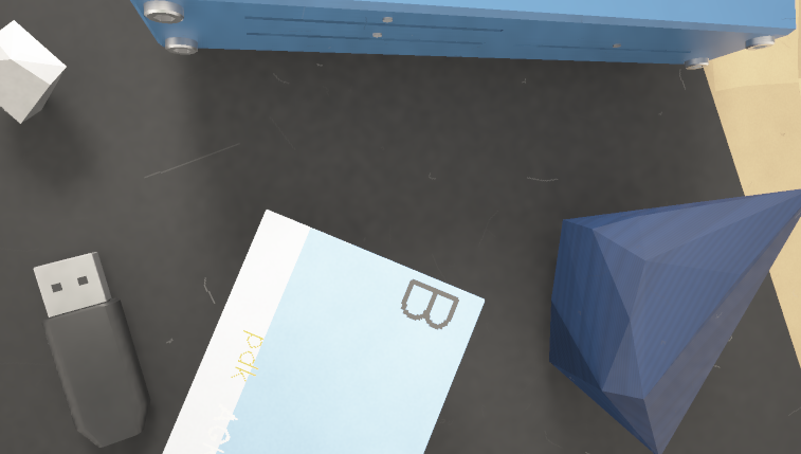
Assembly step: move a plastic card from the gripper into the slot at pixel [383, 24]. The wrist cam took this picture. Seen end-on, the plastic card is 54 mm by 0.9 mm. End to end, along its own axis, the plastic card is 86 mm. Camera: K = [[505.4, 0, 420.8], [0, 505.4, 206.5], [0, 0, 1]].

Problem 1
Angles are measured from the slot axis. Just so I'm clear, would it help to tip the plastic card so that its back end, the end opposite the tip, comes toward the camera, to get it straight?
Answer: No

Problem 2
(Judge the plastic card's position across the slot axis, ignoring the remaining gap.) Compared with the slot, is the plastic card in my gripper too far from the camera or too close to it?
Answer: It's too far from the camera.

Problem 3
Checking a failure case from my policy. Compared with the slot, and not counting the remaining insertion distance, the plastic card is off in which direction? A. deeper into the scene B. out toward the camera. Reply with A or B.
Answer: A

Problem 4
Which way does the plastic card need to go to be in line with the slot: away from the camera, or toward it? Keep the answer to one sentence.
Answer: It needs to go toward the camera.

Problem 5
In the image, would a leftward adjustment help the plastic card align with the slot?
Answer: No

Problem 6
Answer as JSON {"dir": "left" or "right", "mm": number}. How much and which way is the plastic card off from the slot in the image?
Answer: {"dir": "left", "mm": 4.5}

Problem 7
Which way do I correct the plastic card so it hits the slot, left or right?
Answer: right

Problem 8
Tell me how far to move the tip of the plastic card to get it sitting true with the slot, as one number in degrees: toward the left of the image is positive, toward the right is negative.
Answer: 26°

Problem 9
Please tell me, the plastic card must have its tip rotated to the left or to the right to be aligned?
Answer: To the left.
